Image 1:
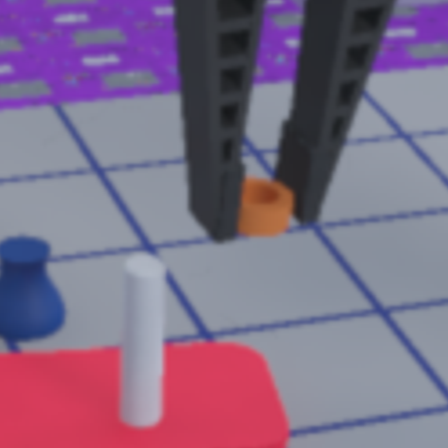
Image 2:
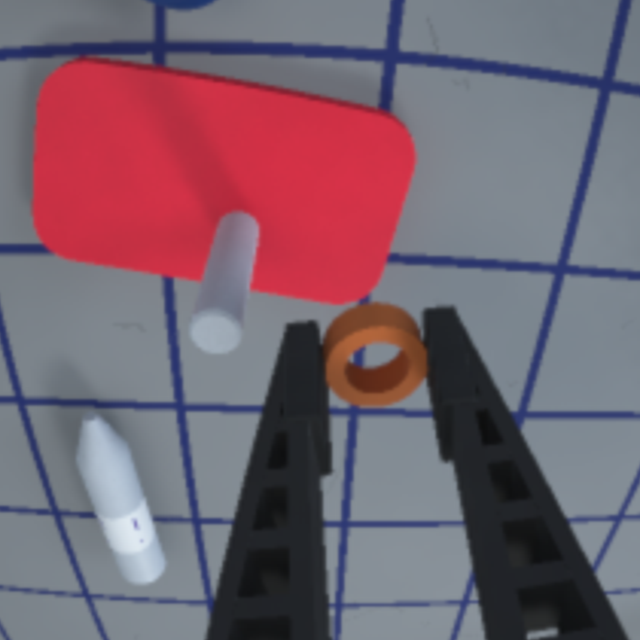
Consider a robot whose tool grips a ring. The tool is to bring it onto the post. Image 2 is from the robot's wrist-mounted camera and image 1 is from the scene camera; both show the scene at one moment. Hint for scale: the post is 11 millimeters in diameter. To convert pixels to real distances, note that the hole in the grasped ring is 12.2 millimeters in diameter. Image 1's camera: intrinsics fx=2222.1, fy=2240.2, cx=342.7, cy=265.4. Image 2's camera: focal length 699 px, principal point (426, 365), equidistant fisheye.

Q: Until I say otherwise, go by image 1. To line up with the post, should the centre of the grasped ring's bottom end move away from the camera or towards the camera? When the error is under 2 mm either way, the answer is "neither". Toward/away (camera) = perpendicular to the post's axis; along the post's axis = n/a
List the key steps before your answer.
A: Image 1: leading end at (253, 220), post at (144, 263)
Image 2: leading end at (371, 342), post at (214, 334)
Let g be the gap along the axis, d the offset away from image 1's camera, and s the offset to the right in image 1
s ≈ 28.2 mm
In image 1 it looks 12.3 mm out along the axis: 0.88 g + 0.48 d - 0.01 s = 12.3
In image 2 it looks -4.6 mm out along the axis: 0.58 g - 0.81 d + 0.11 s = -4.6
Solving: g = 6.6 mm, d = 14.2 mm
Answer: Towards
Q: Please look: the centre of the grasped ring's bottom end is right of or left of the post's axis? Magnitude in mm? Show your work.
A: Leading end at (253, 220), post at (144, 263)
Gap along the axis ≈ 6.6 mm
Pushed straight on, it lands at (252, 242)
Its miss has a component of 106.4 px right
Scale that way ≈ 3.77 px/mm
Offset = 106.4 / 3.77 = 28.2 mm
Answer: Right, 28.2 mm
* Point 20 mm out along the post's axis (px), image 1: (146, 195)
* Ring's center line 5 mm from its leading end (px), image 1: (255, 204)
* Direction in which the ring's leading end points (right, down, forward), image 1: [-0.14, 0.87, 0.47]
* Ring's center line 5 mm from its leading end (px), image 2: (375, 358)
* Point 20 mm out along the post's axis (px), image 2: (202, 397)
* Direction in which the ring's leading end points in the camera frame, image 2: [-0.19, -0.63, 0.75]
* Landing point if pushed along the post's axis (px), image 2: (369, 323)
